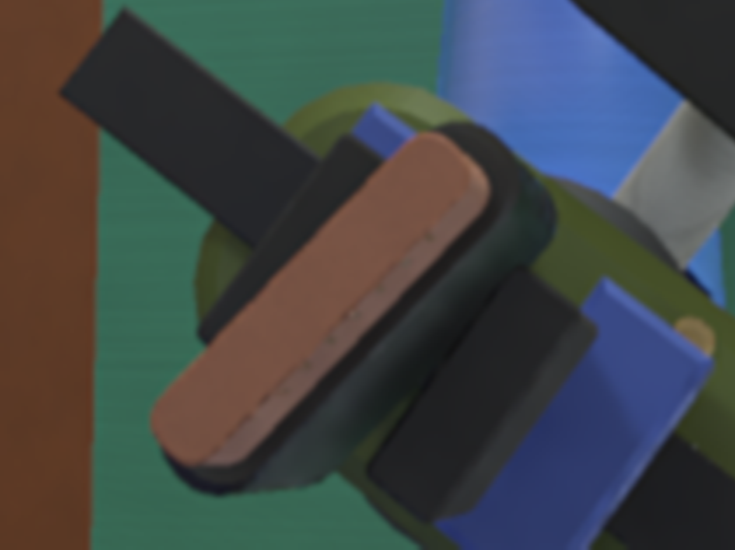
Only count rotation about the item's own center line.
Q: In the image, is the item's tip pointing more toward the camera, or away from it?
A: Toward
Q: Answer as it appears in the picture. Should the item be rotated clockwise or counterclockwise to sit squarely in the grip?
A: Counterclockwise
